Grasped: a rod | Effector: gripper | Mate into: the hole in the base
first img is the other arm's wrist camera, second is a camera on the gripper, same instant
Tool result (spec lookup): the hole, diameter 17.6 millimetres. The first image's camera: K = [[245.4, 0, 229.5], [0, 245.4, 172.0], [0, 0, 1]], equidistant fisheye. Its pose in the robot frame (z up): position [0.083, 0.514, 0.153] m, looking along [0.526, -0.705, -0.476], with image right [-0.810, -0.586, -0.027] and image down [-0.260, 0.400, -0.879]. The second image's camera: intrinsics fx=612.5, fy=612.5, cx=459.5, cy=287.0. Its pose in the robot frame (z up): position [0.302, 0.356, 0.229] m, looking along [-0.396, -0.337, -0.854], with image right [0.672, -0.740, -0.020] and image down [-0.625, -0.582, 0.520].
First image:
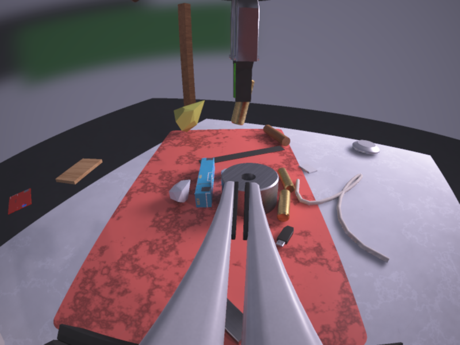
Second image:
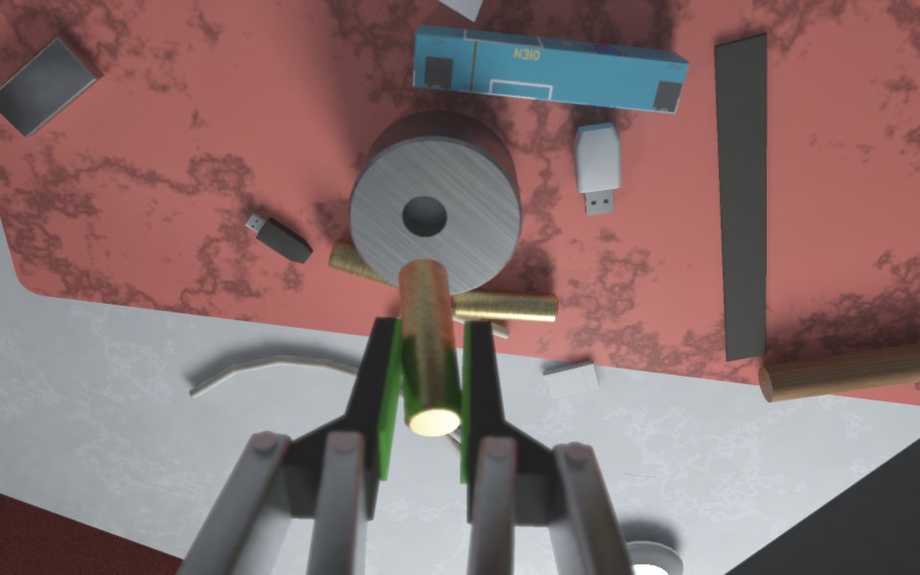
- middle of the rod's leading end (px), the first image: [237, 123]
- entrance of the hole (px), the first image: [248, 176]
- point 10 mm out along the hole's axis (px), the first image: [248, 169]
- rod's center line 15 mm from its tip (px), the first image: [240, 110]
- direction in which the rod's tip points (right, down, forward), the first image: [-0.23, 0.92, 0.33]
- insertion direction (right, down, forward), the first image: [0.03, 0.88, 0.48]
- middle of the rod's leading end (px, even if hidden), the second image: [422, 272]
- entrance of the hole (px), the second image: [424, 217]
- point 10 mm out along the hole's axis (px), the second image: [422, 228]
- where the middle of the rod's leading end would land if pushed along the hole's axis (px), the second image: [434, 188]
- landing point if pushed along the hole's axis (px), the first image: [237, 175]
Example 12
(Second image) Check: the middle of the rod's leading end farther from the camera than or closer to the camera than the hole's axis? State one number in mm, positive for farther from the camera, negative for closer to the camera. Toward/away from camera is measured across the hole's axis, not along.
-12.3
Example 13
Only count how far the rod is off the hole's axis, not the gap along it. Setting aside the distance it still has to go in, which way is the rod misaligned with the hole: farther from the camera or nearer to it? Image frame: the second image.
Nearer
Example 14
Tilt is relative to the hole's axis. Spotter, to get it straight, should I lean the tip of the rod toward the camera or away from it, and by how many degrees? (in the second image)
Away from the camera, 15°
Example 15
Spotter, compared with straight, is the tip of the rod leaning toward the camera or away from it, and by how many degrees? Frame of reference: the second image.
Toward the camera, 15°
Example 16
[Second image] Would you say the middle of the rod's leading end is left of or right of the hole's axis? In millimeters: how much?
2.2 mm right
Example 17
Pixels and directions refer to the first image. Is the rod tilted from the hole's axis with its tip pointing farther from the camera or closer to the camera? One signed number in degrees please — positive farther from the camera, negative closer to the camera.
-9
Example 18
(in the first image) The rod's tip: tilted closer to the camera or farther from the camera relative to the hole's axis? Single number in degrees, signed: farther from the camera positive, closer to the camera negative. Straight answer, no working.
-9
